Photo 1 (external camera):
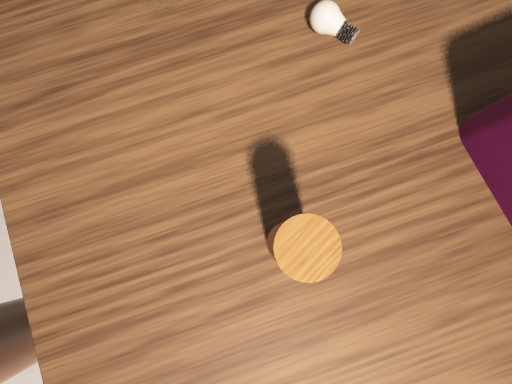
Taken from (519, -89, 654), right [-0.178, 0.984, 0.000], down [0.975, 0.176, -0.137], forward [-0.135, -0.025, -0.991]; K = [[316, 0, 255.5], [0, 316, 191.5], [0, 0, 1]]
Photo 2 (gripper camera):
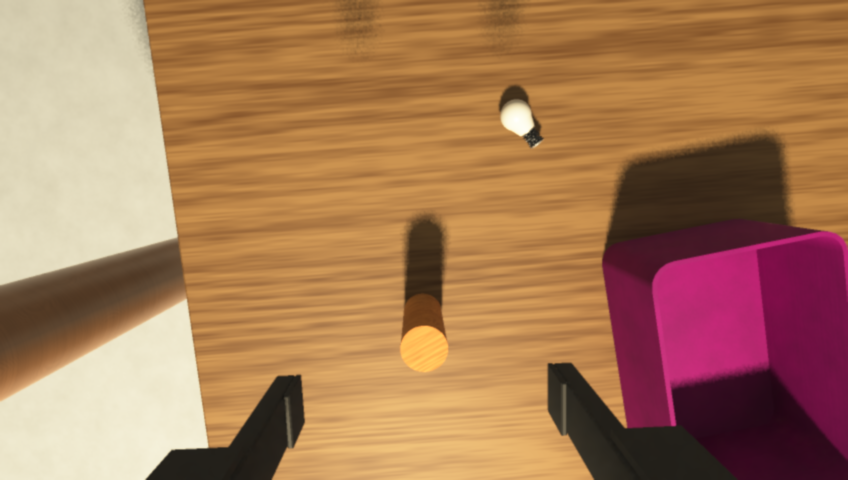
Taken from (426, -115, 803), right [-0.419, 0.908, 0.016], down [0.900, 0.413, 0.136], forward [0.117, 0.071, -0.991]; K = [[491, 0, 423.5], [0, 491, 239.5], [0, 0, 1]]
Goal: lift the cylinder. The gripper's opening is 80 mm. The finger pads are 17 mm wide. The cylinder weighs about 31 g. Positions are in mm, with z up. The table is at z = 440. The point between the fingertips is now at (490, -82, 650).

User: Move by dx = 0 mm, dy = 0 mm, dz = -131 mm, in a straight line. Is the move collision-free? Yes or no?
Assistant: Yes

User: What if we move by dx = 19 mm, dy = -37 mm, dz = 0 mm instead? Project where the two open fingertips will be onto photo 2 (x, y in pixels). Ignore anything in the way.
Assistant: (176, 405) and (421, 394)

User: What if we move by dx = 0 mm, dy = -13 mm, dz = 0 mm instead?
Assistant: (266, 382) and (512, 371)

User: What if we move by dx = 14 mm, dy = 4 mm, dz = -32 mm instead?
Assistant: (317, 395) and (518, 385)
